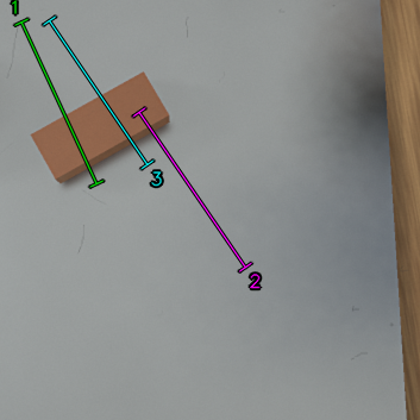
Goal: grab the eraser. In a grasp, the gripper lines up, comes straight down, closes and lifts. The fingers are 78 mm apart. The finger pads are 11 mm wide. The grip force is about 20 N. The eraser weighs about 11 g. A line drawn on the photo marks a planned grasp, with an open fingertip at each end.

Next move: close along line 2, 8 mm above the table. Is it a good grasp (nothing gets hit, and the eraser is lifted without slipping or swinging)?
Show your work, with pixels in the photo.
Open fingertips: (139, 112) and (245, 267)
Way in: a finger hits the eraser at (150, 100).
Answer: No
